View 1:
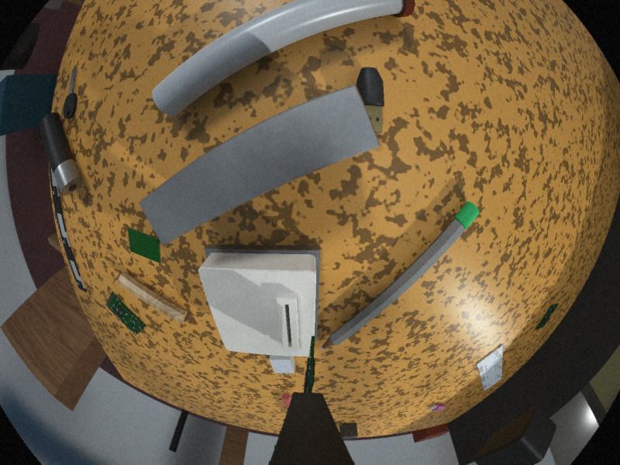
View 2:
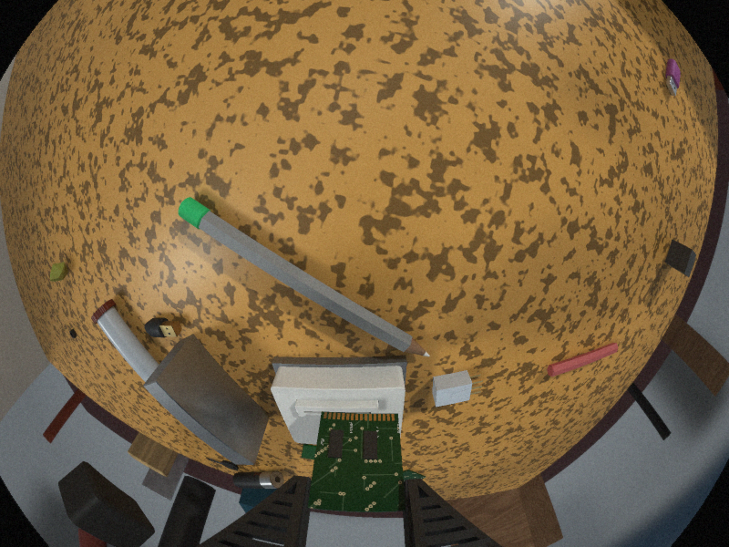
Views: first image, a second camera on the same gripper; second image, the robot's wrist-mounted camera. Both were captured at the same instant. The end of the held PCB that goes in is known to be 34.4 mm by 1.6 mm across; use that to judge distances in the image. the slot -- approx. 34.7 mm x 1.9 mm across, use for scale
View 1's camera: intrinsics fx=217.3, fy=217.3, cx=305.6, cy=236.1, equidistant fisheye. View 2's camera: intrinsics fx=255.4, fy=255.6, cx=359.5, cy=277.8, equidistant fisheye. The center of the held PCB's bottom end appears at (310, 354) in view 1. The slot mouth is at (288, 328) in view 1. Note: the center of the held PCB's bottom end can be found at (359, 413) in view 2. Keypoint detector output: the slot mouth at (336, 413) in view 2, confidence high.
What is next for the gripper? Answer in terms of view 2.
Swing the held PCB's rear end 3 degrees toward the camera, pivoting on its leading end. Twist it 4 degrees counterclockwise, as seen from its rear end. Move the held PCB 11 mm left and 13 mm away from the camera. Then guide it straight in.
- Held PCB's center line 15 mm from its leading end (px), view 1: (308, 378)
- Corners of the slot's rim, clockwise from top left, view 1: (284, 304), (288, 304), (291, 347), (288, 347)
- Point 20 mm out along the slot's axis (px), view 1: (285, 358)
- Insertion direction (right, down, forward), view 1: [0.02, -0.42, 0.91]
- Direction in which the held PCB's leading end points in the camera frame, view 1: [0.06, -0.41, 0.91]
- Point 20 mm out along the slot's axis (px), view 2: (333, 446)
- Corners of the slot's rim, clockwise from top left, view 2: (303, 410), (370, 411), (370, 413), (304, 413)
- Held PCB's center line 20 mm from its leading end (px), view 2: (358, 453)
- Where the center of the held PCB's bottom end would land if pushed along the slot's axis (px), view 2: (360, 399)
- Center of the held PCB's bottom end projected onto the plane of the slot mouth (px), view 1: (310, 342)
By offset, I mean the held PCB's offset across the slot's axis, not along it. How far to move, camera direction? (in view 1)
12 mm toward the camera.
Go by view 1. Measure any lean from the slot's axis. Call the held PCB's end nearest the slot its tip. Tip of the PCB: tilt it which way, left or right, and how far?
3° to the left
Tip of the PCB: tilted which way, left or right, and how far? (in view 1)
3° to the right
